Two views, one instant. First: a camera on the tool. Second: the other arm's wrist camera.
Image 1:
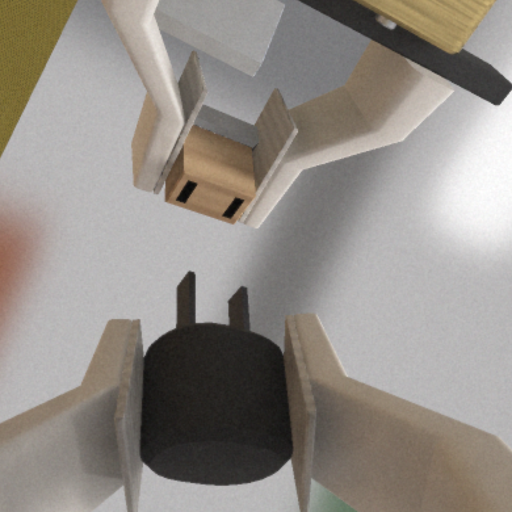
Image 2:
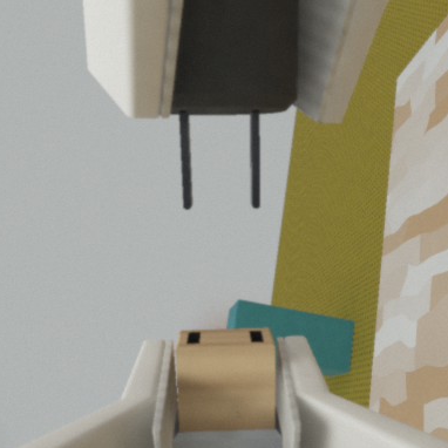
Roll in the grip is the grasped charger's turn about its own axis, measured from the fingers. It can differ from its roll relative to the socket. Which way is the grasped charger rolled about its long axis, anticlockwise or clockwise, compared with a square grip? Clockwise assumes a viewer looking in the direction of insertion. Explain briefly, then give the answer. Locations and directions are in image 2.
Across its tip, its midline runs from [184, 208] to [259, 207]
Square in the fingers, that would run from [187, 209] to [253, 205]
So it's rolled about 28° clockwise
=> clockwise
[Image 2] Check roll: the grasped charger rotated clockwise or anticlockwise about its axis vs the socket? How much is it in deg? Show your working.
Across its tip, its midline runs from [184, 208] to [259, 207]
Matched to the socket, that would run from [184, 208] to [259, 207]
So it's rolled about 0°
=> 0°
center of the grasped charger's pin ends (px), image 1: [212, 285]
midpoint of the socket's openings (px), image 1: [210, 200]
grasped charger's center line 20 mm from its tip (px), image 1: [214, 365]
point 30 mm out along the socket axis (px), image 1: [213, 300]
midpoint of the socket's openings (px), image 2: [225, 337]
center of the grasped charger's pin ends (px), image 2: [221, 207]
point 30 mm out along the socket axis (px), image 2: [221, 184]
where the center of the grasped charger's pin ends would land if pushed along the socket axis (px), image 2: [224, 336]
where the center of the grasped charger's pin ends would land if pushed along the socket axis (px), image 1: [209, 201]
